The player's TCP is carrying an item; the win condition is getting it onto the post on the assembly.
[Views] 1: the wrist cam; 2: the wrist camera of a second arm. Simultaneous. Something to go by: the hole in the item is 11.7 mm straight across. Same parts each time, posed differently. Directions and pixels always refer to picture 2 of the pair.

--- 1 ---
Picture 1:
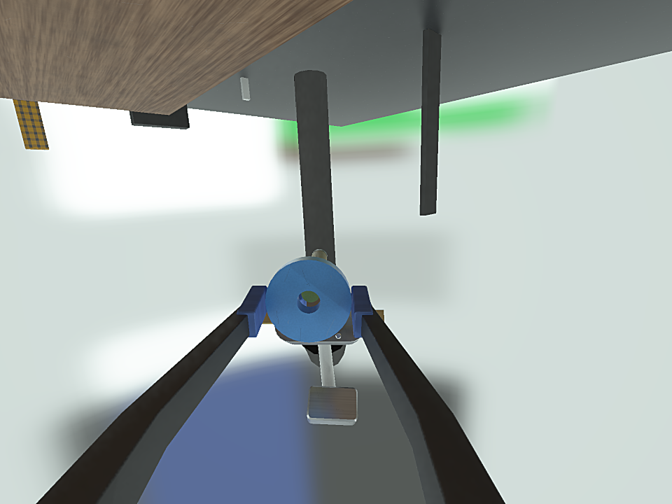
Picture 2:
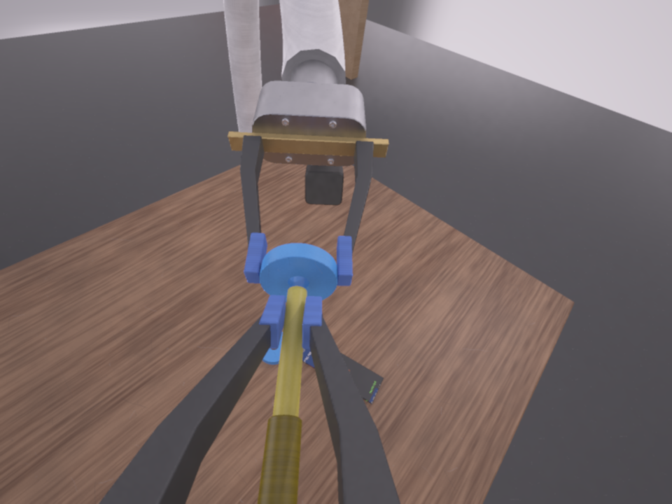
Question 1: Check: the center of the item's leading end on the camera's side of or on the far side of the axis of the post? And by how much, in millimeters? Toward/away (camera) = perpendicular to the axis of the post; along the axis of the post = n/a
0.4 mm to the far side
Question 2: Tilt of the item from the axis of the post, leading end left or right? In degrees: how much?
0 deg
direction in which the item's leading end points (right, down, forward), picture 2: [0.00, 0.74, -0.68]
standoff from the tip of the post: 6.3 mm

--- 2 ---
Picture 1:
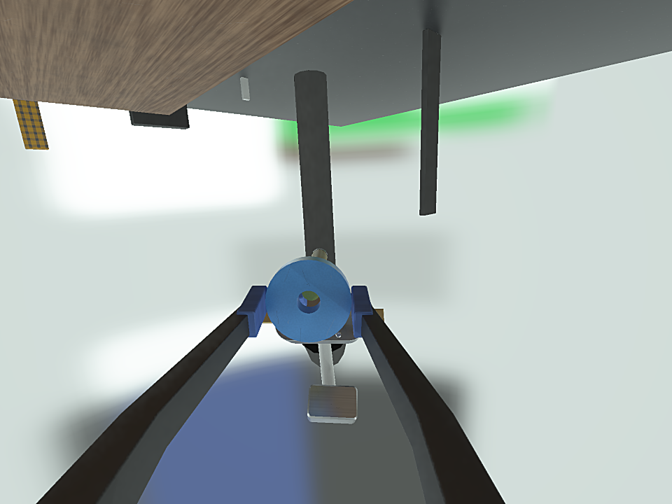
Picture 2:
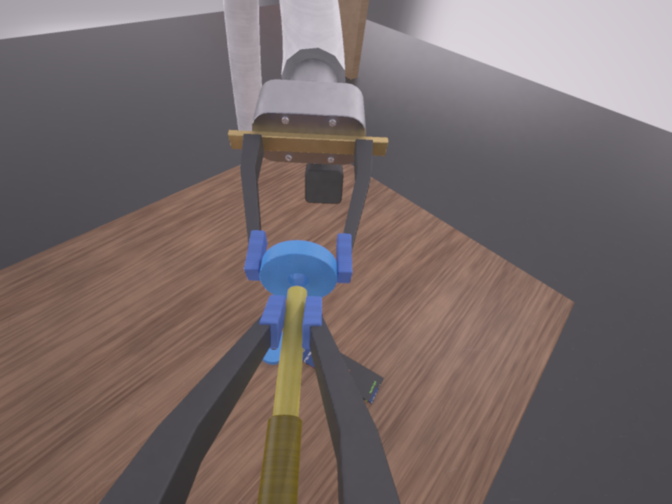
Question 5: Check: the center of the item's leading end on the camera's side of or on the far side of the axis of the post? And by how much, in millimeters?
0.0 mm
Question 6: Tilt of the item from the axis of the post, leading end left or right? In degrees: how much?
0 deg
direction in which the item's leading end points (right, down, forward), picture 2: [0.00, 0.74, -0.68]
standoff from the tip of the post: 7.9 mm

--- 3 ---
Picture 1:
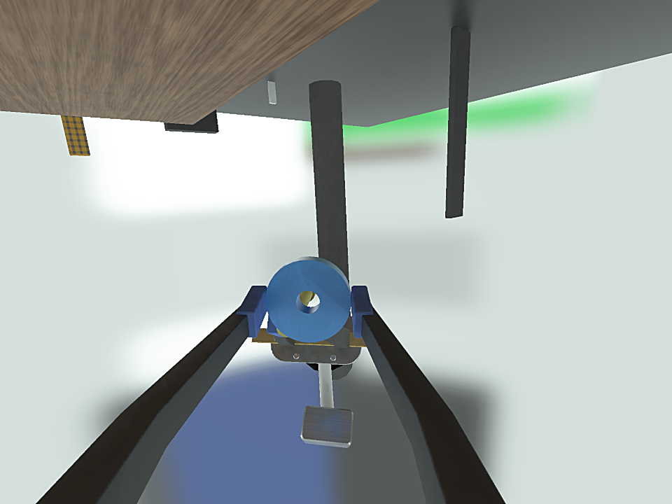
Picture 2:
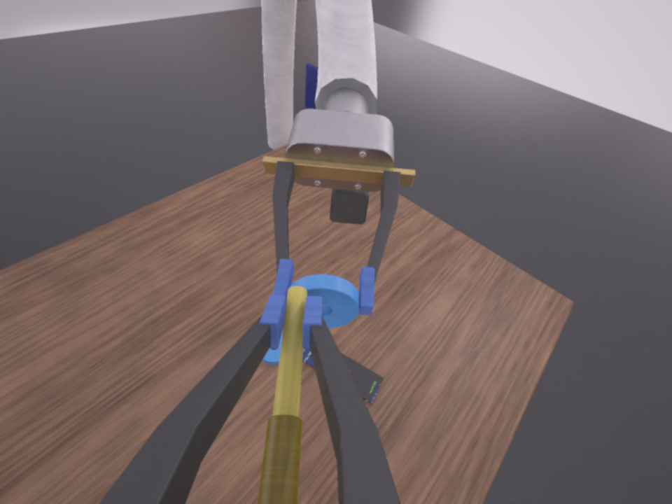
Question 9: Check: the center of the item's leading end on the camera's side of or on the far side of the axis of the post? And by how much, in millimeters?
18.3 mm to the far side
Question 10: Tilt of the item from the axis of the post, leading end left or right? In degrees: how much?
1 deg left
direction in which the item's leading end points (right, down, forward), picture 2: [-0.02, 0.74, -0.68]
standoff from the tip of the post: 0.8 mm

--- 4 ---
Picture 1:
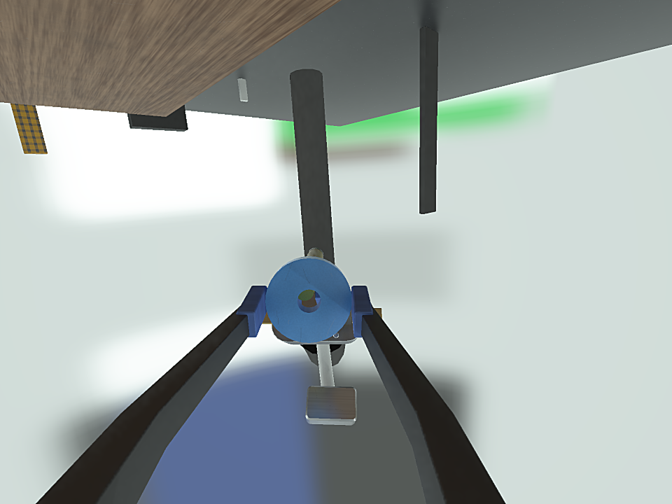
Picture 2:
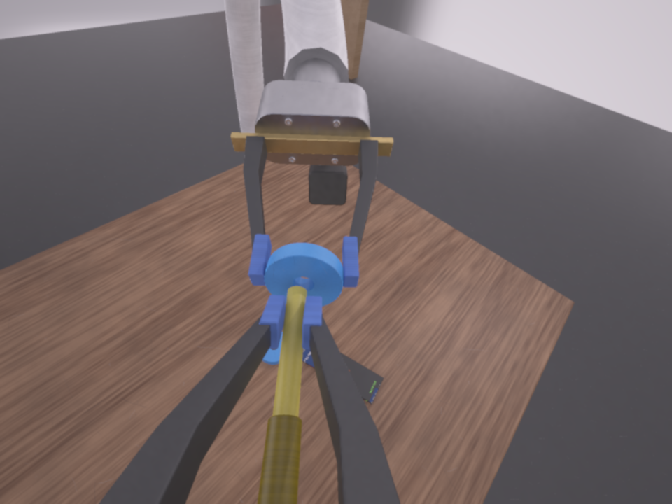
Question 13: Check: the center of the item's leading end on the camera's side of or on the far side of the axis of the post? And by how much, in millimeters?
1.8 mm to the camera's side
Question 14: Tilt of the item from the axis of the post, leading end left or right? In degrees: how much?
4 deg left
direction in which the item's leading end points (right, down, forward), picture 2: [-0.05, 0.68, -0.73]
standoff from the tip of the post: 3.9 mm

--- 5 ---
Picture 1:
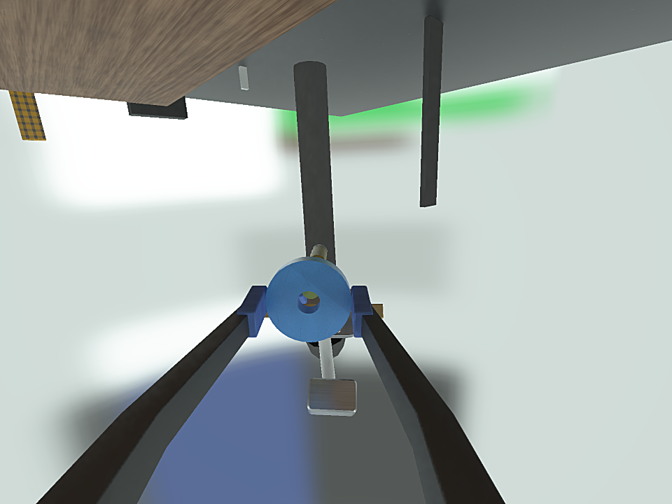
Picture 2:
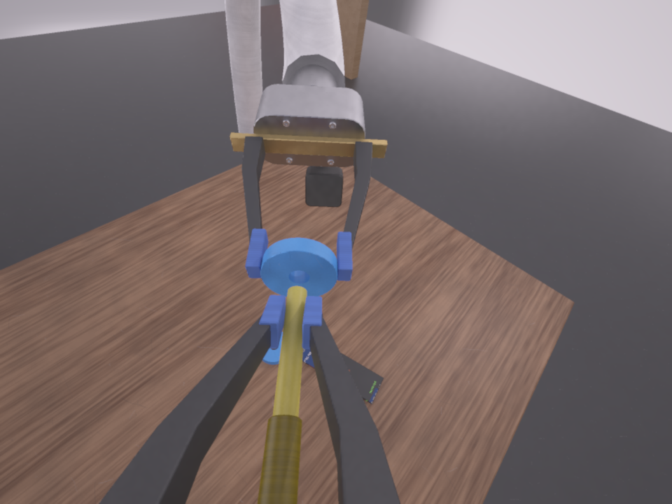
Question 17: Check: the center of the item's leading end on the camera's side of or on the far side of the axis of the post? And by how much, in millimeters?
0.1 mm to the far side
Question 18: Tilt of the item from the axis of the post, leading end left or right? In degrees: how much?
0 deg
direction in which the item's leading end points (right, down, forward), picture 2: [0.01, 0.74, -0.68]
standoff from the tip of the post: 9.9 mm
